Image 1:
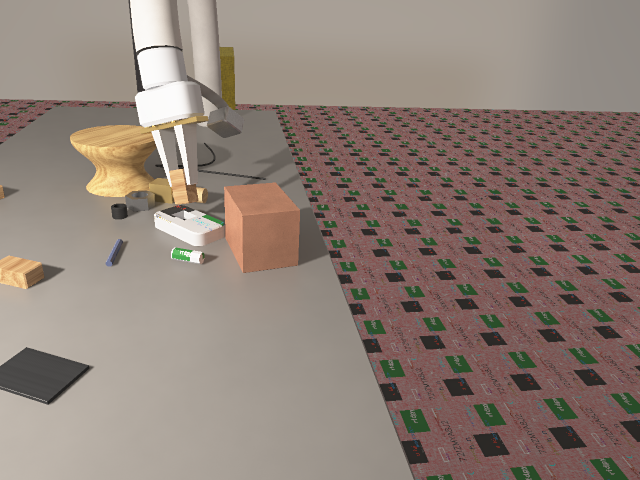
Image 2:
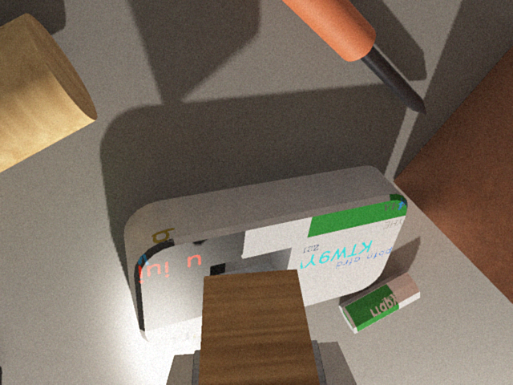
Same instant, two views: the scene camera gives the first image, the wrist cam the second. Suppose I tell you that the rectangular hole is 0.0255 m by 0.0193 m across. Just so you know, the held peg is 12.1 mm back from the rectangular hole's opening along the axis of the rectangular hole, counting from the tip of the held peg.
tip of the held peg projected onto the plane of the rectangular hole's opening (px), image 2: x=236, y=260
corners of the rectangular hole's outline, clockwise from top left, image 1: x=171, y=214, x=183, y=210, x=197, y=216, x=184, y=220
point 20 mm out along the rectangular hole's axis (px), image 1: x=183, y=200
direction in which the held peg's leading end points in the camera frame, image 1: [0.14, 0.98, 0.15]
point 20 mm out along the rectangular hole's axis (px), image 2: x=276, y=333
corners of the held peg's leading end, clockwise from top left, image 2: x=209, y=275, x=291, y=269, x=291, y=309, x=214, y=315
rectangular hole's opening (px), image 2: x=249, y=278
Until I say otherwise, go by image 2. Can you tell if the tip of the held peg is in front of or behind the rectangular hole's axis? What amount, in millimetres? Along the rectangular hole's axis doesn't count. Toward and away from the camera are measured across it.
in front, 11 mm
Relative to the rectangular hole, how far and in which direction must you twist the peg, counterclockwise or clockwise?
Twist it 7° clockwise.
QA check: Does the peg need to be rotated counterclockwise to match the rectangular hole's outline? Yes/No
No
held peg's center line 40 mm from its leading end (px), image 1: x=181, y=171
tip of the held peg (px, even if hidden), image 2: x=252, y=293
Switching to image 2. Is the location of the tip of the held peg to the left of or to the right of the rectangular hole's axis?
left
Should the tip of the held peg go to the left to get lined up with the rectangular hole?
no
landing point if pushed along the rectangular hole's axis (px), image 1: x=187, y=212
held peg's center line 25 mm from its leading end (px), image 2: x=258, y=377
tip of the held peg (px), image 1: x=187, y=203
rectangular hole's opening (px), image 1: x=184, y=215
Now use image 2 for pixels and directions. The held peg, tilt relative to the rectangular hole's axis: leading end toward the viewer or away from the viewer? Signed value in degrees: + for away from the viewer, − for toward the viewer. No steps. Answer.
13
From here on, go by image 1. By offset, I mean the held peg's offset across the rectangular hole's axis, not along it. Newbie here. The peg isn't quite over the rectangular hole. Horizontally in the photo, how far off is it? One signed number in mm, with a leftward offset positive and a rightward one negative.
-4 mm
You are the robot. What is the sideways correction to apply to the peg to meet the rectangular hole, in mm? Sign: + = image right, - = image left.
-4 mm
